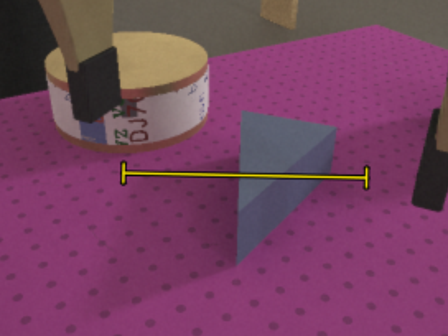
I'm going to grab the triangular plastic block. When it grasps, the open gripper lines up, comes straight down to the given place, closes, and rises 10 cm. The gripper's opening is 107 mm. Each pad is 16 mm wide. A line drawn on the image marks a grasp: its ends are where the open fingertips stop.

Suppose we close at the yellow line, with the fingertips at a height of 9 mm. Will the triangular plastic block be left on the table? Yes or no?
No
